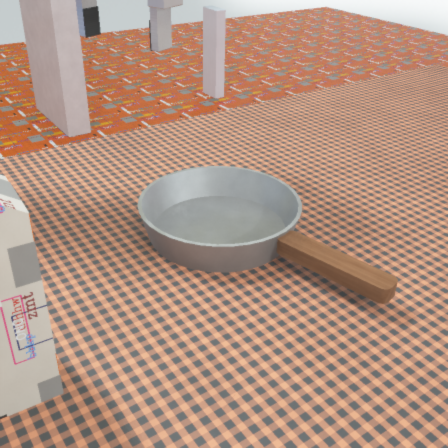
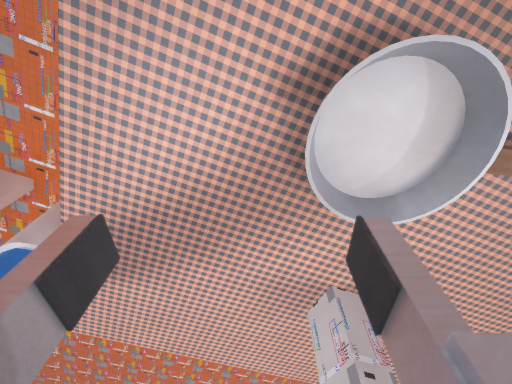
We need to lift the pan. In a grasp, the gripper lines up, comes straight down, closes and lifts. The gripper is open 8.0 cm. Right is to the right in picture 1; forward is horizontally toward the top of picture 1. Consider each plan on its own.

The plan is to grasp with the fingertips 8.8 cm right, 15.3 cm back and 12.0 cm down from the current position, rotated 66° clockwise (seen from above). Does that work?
No.

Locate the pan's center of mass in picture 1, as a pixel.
[225, 224]

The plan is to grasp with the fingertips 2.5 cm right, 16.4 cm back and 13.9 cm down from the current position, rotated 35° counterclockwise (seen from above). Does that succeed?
No.
